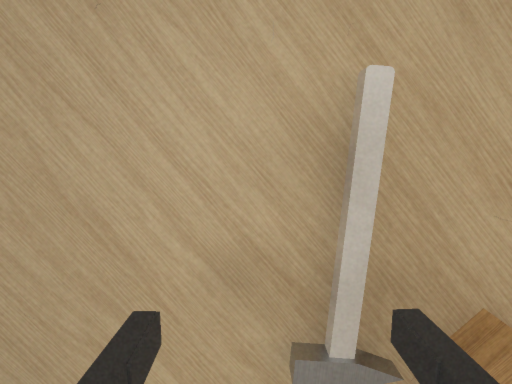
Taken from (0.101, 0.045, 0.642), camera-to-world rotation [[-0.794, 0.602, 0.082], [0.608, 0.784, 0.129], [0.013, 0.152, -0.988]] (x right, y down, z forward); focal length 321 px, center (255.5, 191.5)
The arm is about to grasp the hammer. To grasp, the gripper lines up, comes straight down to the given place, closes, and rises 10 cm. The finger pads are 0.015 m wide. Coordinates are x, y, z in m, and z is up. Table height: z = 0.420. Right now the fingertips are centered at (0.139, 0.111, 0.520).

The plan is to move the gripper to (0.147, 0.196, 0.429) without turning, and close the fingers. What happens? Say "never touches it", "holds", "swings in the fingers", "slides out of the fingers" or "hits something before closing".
holds

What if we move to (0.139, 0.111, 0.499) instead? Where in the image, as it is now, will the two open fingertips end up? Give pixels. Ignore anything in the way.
(173, 302) and (372, 300)

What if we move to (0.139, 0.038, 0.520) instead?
(38, 189) and (287, 188)

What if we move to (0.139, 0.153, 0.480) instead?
(230, 341) and (401, 339)

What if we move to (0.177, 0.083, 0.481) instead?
(91, 287) and (270, 286)

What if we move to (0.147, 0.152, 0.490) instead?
(215, 361) and (397, 359)

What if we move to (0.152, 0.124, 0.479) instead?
(178, 317) and (352, 315)

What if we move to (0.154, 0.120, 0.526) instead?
(143, 373) and (379, 371)

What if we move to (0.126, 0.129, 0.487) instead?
(220, 302) and (403, 301)
